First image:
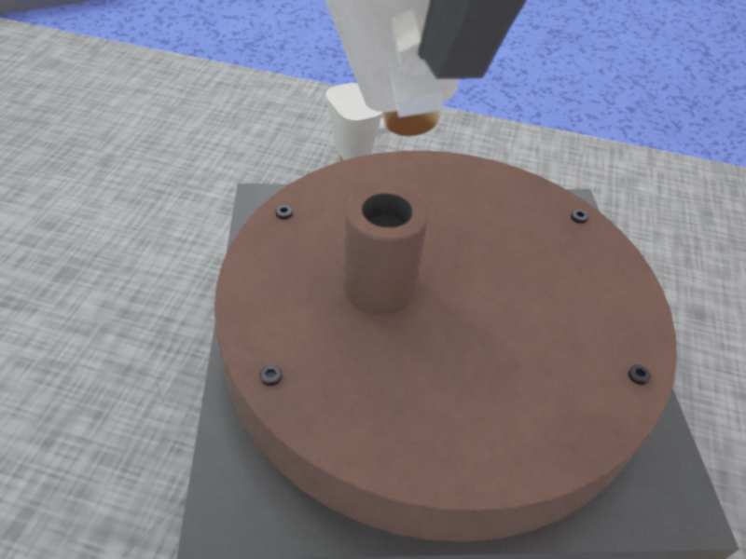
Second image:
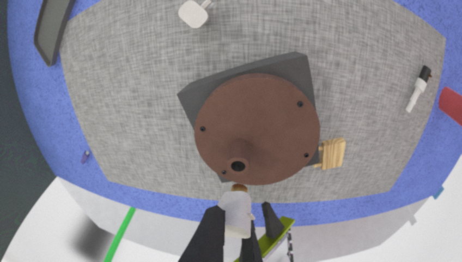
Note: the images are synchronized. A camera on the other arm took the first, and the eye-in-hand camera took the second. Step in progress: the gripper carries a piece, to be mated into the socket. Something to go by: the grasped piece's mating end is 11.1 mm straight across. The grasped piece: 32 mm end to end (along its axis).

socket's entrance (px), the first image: [387, 210]
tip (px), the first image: [411, 119]
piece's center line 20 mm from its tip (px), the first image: [402, 22]
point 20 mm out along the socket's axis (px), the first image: [394, 134]
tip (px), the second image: [239, 188]
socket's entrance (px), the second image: [238, 166]
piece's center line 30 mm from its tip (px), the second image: [227, 228]
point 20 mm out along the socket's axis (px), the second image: [236, 186]
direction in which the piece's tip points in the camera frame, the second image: [0.26, -0.57, 0.78]
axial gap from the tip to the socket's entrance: 23.2 mm
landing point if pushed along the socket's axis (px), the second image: [241, 165]
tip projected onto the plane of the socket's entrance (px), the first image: [401, 208]
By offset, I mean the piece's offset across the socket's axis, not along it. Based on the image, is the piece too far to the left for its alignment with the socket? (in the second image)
No
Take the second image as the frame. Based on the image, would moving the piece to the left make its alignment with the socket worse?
No
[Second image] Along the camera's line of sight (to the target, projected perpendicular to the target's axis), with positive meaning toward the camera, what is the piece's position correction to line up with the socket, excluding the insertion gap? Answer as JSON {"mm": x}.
{"mm": -1.7}
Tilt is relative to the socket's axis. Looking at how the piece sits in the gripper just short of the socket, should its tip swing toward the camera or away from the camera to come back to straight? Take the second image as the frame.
Its tip should swing 5° away from the camera.
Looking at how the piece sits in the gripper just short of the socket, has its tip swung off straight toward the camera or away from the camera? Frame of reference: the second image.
Its tip has swung 5° toward the camera.
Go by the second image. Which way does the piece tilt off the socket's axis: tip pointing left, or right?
right
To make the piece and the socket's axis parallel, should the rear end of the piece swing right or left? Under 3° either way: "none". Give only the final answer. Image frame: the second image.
right
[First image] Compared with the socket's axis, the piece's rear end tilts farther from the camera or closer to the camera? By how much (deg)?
closer, 3°
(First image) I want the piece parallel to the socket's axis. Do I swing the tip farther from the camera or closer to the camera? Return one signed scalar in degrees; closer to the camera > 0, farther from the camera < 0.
3
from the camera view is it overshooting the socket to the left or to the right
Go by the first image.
to the right
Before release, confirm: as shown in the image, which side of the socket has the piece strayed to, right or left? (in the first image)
Right
